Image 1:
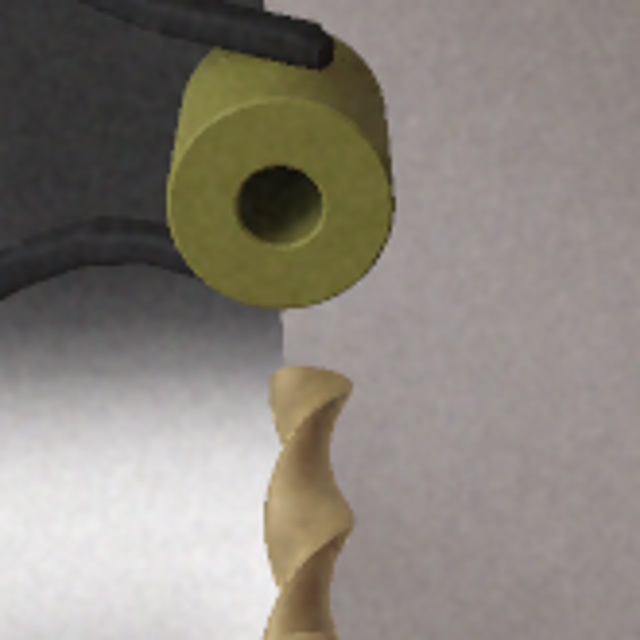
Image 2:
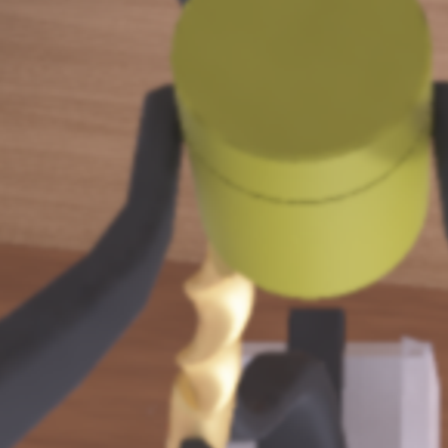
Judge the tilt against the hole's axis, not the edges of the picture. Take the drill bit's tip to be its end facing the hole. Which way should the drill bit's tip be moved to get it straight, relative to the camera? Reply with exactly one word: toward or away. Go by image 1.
away

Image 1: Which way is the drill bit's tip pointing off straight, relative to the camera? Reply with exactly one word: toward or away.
toward

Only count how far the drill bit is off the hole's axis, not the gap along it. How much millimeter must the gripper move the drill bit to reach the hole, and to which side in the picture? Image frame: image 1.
3.0 mm to the left

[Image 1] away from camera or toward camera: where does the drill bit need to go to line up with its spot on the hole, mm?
toward camera, 9.6 mm

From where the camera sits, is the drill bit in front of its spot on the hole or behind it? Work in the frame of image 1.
behind

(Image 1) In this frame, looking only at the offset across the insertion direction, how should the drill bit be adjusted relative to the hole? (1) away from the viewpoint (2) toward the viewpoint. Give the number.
2
